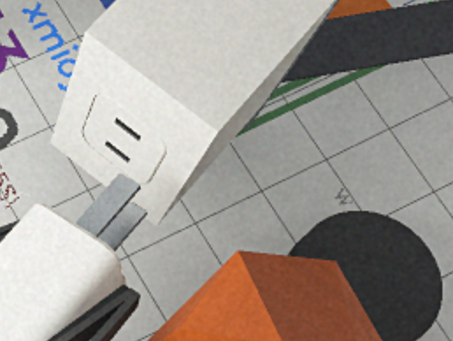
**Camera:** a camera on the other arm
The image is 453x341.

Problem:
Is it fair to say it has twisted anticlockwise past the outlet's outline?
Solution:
Yes
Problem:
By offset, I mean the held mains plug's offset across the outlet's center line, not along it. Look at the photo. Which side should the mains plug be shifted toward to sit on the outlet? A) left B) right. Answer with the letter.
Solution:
A
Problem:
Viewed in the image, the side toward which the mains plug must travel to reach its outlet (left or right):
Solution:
Left
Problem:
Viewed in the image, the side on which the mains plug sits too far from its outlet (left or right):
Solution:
Right
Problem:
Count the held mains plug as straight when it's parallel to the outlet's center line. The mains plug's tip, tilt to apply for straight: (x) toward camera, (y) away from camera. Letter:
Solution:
y
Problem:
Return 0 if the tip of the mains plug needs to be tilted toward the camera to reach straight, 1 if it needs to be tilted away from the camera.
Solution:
1
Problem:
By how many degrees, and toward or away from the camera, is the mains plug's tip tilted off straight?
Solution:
6 degrees, toward the camera.
